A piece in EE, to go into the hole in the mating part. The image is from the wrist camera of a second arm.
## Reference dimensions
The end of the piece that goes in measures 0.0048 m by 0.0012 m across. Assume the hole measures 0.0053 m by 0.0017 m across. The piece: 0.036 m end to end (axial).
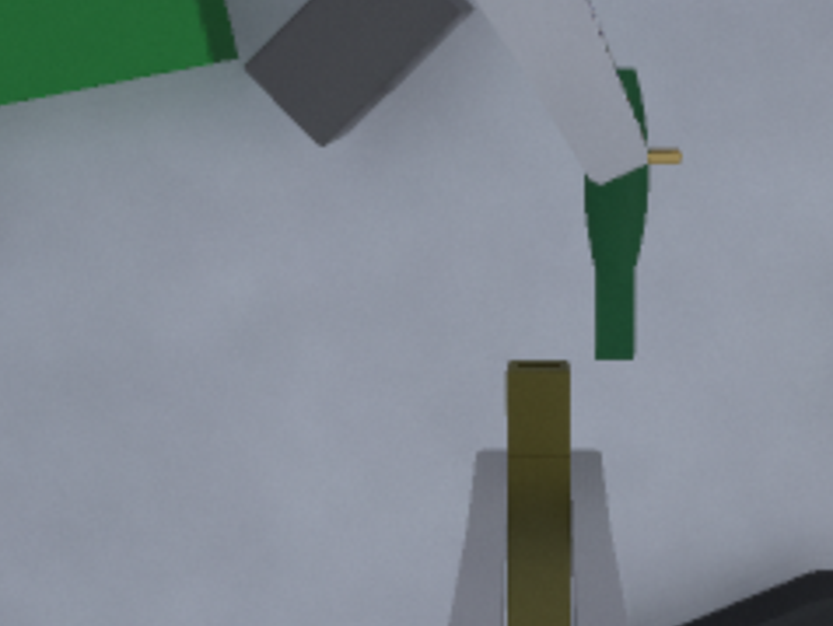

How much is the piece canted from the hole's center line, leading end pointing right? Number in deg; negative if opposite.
0
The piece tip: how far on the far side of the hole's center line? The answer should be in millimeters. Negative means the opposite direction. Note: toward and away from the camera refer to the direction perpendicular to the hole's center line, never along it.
-3.5
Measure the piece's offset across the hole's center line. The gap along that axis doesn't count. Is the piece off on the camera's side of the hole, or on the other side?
the camera's side
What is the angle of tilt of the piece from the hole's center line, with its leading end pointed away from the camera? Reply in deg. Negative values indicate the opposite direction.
0
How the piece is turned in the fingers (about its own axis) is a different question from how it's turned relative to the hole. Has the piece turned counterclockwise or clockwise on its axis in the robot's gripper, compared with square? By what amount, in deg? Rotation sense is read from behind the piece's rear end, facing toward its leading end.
Unclear from this view: probably between 30 degrees clockwise and 12 degrees counterclockwise. A closer look or another angle would help.
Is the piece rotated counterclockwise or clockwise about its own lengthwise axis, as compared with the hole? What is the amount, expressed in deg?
Can't tell exactly from this view: probably between 30 degrees clockwise and 12 degrees counterclockwise. A closer look or another angle would help.
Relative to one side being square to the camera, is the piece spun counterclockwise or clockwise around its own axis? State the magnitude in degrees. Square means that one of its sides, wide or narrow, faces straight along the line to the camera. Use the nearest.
Can't tell exactly from this view: somewhere between 15 degrees clockwise and 27 degrees counterclockwise. I'd look again from closer, or from another side.
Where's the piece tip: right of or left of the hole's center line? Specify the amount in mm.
9.4 mm right
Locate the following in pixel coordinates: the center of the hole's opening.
(538, 365)
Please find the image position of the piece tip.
(614, 358)
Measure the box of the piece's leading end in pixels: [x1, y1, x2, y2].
[594, 356, 634, 361]
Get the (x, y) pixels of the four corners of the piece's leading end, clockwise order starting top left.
(594, 357), (632, 356), (634, 359), (595, 361)
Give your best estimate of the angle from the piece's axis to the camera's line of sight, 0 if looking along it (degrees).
71
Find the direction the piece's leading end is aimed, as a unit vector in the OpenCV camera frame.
[0.00, 0.99, 0.15]
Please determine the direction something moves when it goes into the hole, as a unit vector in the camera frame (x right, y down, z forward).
[0.00, 0.99, 0.15]
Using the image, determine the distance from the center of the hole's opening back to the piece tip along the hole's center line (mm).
2.2
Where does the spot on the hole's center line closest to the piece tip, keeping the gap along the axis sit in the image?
(538, 348)
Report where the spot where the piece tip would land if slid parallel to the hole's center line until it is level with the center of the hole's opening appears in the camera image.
(614, 376)
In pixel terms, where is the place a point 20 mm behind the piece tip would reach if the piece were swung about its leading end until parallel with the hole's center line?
(616, 198)
